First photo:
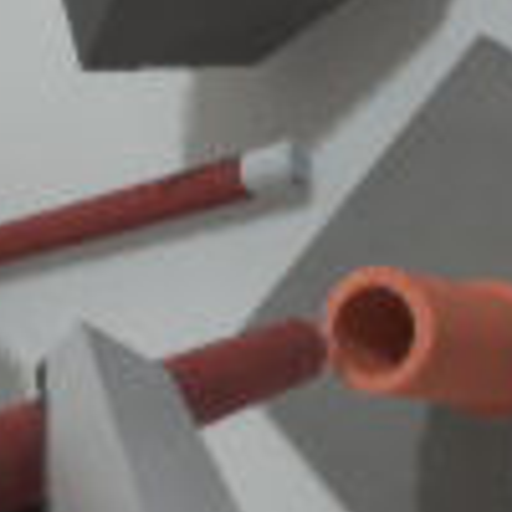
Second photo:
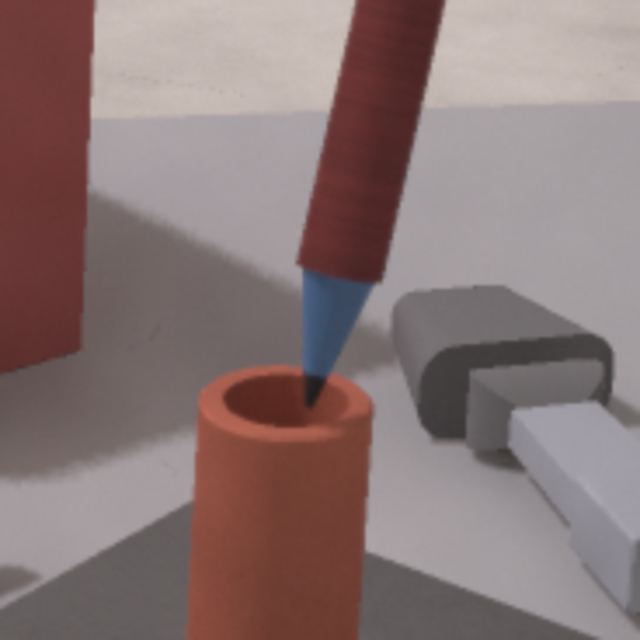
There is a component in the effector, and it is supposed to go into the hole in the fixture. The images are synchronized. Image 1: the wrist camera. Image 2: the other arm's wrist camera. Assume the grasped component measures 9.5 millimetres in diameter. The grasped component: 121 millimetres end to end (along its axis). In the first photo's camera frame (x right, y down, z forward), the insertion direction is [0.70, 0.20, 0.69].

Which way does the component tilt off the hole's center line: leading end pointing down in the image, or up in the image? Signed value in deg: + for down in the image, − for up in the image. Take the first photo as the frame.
-10

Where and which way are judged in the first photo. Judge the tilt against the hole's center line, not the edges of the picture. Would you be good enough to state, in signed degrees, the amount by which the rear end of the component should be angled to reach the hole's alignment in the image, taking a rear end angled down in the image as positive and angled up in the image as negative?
-10°

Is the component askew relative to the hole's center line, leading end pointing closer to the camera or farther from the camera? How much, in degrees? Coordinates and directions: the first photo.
14 deg farther

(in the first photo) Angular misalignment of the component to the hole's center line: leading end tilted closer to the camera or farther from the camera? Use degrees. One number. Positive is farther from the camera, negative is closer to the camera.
14

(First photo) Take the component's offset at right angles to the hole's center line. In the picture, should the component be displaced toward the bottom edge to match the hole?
No

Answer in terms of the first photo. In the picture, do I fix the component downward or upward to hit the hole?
Fix it upward in the picture.

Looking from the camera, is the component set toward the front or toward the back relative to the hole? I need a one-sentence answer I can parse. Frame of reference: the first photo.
It is set toward the back.
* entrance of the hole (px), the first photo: (373, 330)
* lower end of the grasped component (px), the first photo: (328, 338)
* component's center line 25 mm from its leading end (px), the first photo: (268, 361)
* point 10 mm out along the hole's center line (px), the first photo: (337, 324)
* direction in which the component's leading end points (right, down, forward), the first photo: [0.53, 0.02, 0.85]
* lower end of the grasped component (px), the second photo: (308, 407)
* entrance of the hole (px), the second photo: (286, 400)
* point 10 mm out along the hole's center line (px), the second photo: (291, 314)
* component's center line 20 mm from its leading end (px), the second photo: (350, 223)
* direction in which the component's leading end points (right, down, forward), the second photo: [-0.22, 0.97, -0.04]
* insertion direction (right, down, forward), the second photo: [-0.07, 0.98, 0.21]
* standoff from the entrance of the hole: 2.1 mm
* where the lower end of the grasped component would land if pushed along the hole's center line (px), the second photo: (307, 425)
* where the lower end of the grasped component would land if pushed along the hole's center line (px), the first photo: (336, 339)

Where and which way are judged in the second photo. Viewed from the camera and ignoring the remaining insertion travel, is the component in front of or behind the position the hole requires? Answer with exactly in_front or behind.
in_front

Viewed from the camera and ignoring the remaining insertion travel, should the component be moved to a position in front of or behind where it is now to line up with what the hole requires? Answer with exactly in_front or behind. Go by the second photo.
behind
